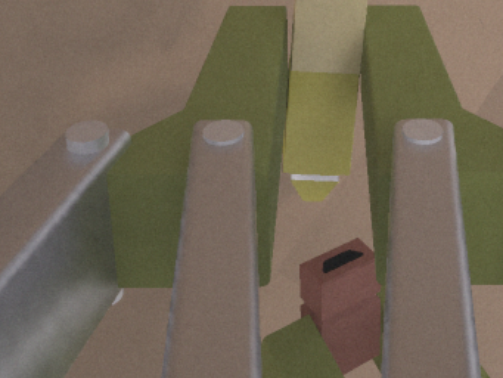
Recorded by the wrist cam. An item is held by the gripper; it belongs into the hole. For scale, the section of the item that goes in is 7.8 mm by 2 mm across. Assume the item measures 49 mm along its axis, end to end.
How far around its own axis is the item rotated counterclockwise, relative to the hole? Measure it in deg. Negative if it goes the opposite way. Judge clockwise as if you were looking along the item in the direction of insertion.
-31

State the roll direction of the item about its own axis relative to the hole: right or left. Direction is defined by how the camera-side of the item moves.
Left
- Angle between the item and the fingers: 94°

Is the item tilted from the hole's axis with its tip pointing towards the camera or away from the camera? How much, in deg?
Towards, 3°

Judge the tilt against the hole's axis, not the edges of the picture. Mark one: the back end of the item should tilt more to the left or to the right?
left

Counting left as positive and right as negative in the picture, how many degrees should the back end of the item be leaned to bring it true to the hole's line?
5°

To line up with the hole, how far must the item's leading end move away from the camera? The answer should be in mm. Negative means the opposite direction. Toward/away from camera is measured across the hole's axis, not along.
6

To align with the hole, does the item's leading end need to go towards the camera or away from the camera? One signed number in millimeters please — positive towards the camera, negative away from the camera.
-6

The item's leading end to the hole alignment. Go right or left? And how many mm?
Right, 5 mm
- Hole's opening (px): x=340, y=259
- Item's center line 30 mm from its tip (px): x=327, y=30

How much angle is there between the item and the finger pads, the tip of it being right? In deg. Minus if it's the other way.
-5
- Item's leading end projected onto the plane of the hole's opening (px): x=313, y=283
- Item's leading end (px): x=312, y=200
